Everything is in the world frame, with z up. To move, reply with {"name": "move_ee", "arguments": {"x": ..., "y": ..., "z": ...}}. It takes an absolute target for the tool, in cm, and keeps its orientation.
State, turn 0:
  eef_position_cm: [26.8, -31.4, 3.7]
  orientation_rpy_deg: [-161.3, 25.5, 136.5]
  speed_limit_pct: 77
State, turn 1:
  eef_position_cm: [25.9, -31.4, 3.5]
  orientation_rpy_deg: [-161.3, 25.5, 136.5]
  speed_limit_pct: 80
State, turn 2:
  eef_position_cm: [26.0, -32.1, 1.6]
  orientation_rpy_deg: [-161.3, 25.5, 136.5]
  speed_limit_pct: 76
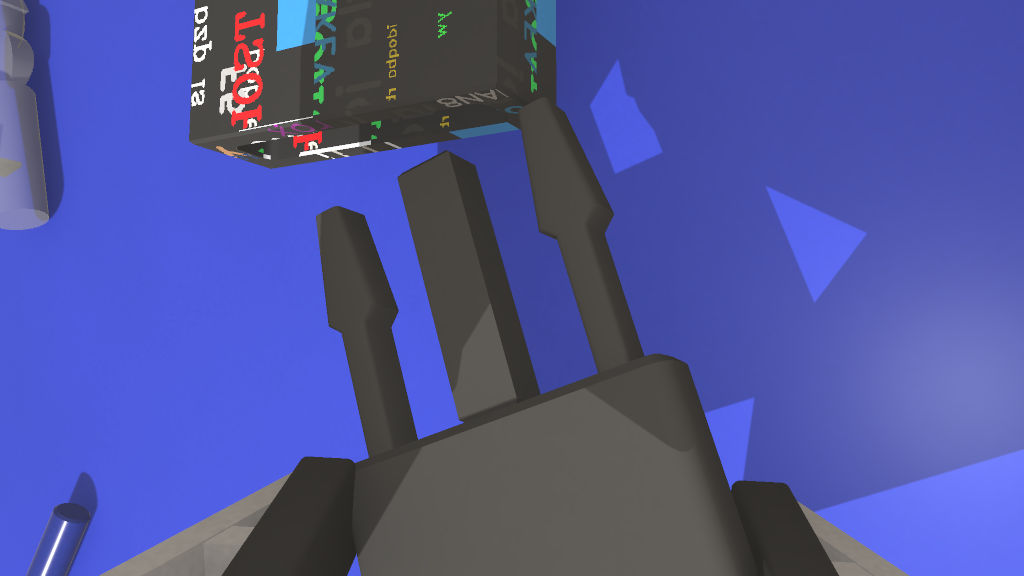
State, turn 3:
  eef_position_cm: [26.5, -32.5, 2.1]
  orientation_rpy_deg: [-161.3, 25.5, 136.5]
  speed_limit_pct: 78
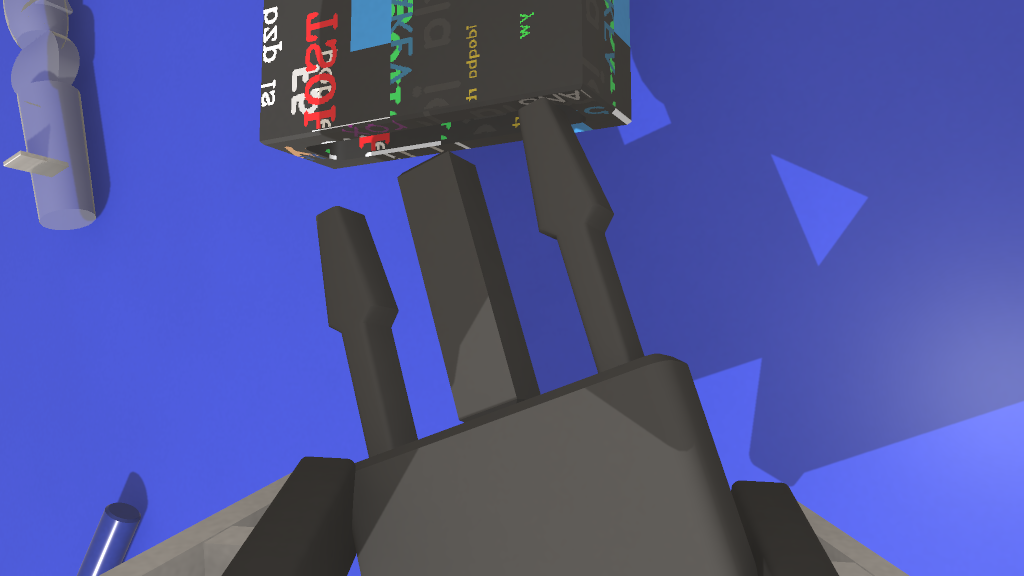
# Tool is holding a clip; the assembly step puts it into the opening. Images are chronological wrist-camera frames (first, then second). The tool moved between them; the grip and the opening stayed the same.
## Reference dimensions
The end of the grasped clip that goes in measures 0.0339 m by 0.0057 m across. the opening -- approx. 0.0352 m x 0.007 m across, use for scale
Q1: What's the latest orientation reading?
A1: [-161.3, 25.5, 136.5]
